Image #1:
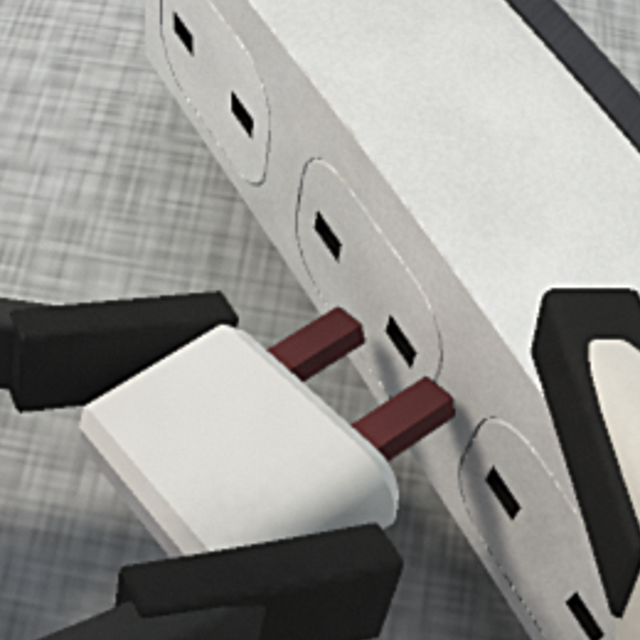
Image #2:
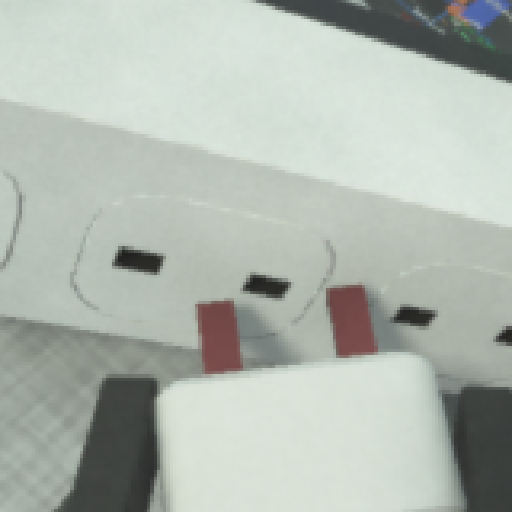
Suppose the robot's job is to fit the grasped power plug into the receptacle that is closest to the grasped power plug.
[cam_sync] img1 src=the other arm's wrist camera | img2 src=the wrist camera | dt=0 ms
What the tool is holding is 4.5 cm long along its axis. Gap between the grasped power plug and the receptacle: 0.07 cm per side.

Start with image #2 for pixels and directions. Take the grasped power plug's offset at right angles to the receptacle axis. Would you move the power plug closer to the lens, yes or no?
Yes
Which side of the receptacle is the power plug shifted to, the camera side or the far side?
The far side, 4.4 mm.
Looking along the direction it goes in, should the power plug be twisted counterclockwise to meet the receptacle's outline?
No.
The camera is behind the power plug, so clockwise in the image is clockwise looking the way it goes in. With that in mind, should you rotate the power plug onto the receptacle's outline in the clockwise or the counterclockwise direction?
Rotate it in the clockwise direction.
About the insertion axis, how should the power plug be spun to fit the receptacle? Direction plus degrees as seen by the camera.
CW 23°
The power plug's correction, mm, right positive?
-12.4 mm
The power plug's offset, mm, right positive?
12.4 mm
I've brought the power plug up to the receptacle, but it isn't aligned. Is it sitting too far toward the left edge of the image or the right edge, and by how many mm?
The right edge, 12.4 mm
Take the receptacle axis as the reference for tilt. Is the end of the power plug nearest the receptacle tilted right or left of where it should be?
left
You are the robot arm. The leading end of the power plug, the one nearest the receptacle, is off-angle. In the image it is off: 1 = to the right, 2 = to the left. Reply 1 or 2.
2
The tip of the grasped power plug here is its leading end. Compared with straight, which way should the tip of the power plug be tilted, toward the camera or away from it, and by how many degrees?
Away from the camera, 5°
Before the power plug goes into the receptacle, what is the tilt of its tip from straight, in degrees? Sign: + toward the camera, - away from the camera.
+5°
